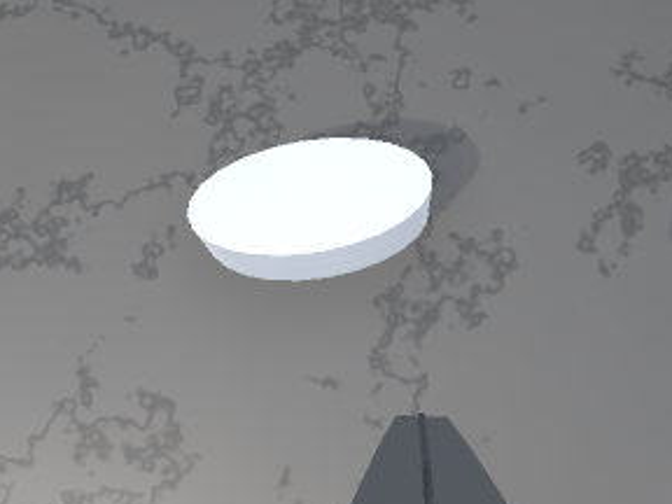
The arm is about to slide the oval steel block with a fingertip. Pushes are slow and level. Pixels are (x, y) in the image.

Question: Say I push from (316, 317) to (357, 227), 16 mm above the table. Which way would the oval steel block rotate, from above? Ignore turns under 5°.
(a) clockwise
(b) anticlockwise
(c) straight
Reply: b
